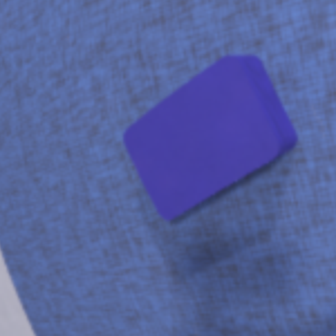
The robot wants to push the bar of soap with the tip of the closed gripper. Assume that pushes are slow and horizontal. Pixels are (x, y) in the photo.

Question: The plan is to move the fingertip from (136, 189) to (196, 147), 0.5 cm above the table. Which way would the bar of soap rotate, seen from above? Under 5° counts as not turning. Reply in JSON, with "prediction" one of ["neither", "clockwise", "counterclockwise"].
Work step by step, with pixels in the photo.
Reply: In the photo, it goes mostly right.
The center of mass is at (205, 138). Projected to the push's height, it's at (211, 136).
The push's line passes through the center of mass.
Pushing right, through the center of mass, slides it with almost no turn.
Answer: {"prediction": "neither"}
